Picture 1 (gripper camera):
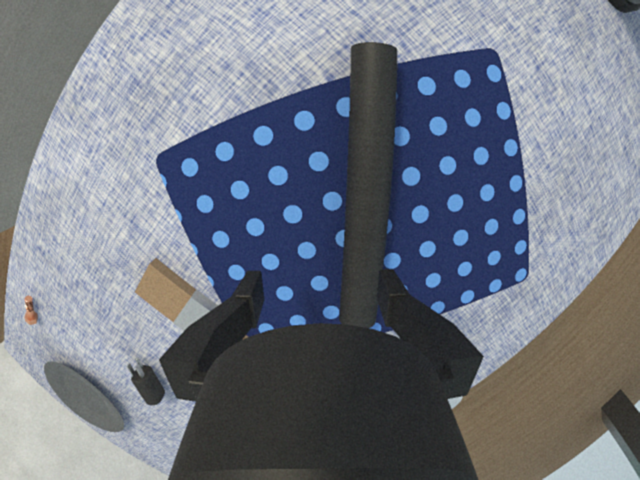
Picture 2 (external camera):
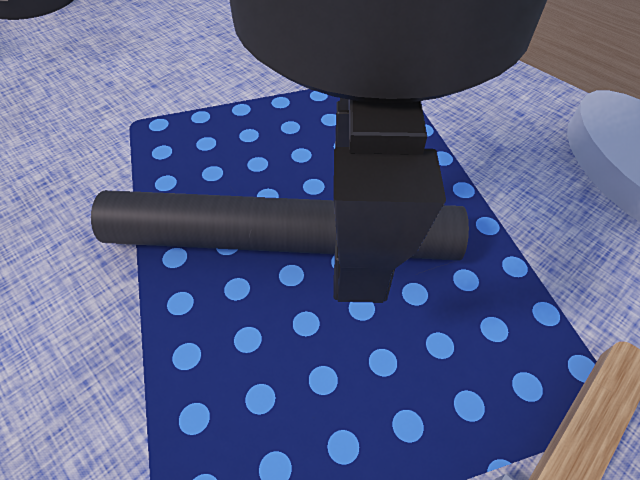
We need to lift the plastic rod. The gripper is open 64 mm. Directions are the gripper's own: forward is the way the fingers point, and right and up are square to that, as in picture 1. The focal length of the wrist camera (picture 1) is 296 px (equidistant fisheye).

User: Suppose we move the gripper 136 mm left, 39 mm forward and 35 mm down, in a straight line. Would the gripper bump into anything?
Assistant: No

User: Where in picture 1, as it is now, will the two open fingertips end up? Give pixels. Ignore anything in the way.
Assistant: (122, 294) and (186, 298)

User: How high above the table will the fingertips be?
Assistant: 26 mm

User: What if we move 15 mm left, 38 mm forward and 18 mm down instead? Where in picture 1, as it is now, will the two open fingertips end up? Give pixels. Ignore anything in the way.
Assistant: (254, 280) and (345, 280)

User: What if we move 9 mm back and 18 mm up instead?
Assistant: (256, 263) and (383, 261)

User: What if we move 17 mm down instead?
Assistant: (266, 311) and (375, 310)

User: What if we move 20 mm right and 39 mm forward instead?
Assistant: (302, 256) and (395, 255)
